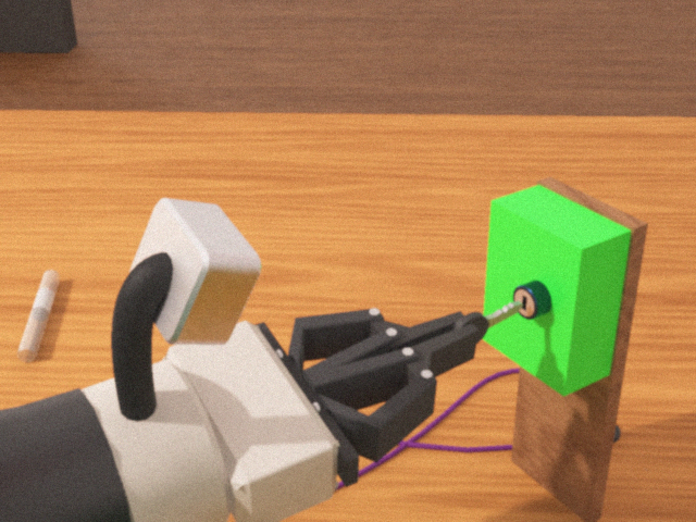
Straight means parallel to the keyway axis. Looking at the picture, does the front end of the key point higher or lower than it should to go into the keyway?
higher
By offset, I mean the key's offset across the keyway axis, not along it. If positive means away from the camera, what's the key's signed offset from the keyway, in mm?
-3.7 mm
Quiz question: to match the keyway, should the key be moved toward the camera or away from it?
Away from it
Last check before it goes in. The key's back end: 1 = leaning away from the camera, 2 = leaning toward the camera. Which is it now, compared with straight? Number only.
1
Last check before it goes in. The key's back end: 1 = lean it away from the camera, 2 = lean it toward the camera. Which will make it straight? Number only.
2
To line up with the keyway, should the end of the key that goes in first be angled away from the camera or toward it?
away
